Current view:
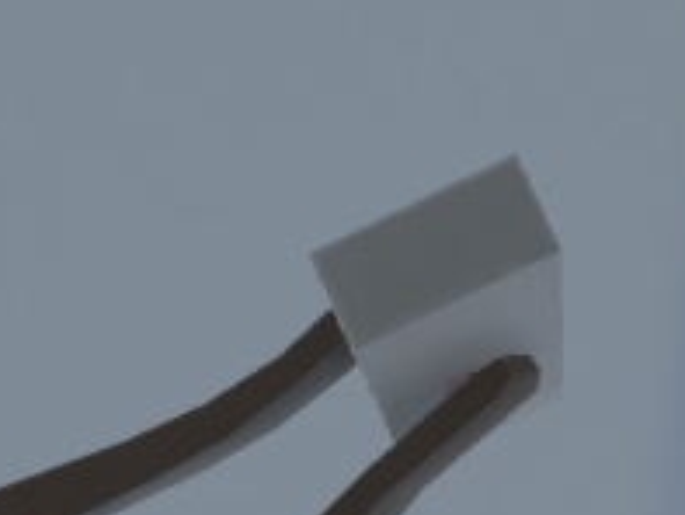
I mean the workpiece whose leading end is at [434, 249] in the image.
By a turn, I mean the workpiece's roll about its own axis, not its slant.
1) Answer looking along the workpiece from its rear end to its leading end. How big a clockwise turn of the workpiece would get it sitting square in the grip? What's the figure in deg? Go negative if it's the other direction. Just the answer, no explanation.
9
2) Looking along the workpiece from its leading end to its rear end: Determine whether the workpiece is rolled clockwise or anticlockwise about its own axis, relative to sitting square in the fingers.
clockwise
